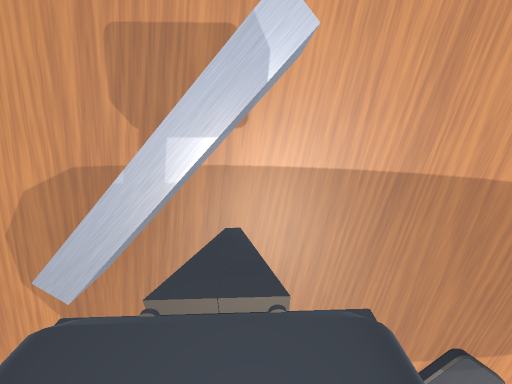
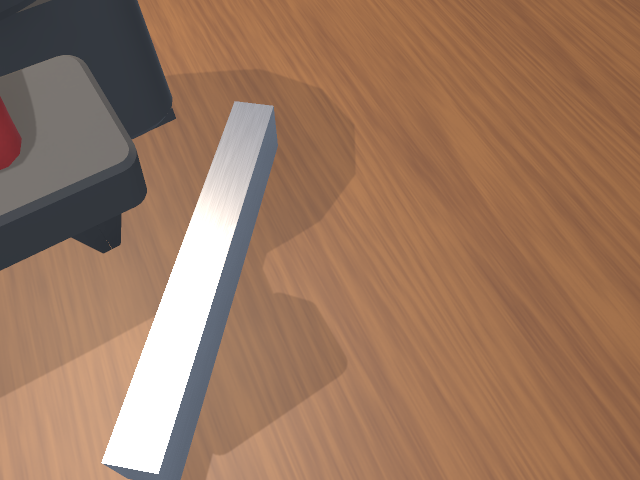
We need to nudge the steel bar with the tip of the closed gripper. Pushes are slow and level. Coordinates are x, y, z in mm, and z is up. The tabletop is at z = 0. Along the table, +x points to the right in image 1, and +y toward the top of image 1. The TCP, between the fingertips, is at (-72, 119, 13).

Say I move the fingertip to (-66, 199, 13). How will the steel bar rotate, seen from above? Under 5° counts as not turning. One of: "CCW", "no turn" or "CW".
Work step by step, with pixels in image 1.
The push goes from (233, 230) to (241, 74).
In image 1, it goes mostly up.
The center of mass is at (167, 168).
The push's line passes right of the center of mass.
Pushing up, right of the center of mass, turns it counterclockwise.
Answer: CCW
